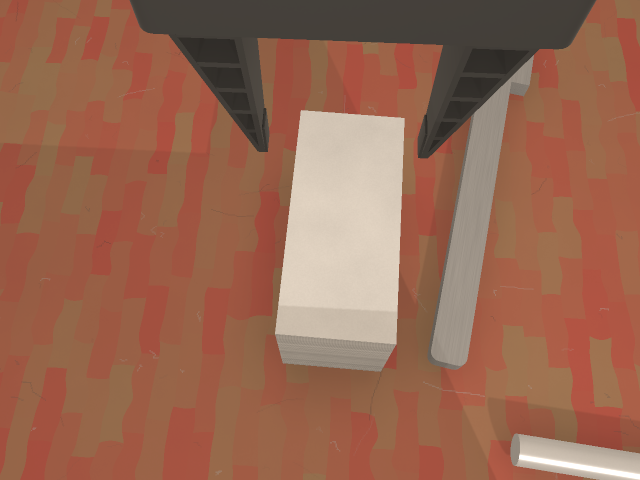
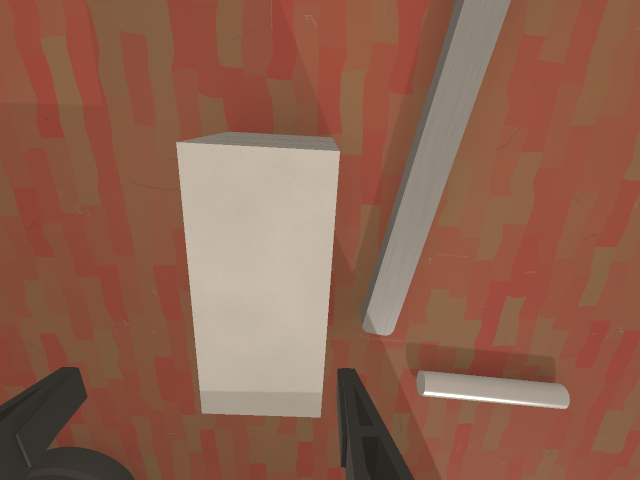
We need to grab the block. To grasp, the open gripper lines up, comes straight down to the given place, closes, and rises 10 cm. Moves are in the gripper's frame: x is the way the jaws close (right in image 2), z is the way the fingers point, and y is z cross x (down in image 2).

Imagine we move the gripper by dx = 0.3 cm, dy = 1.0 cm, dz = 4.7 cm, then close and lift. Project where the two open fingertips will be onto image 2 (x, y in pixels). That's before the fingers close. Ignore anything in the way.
[176, 313] and [337, 314]

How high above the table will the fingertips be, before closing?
7.8 cm

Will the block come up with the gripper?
No.
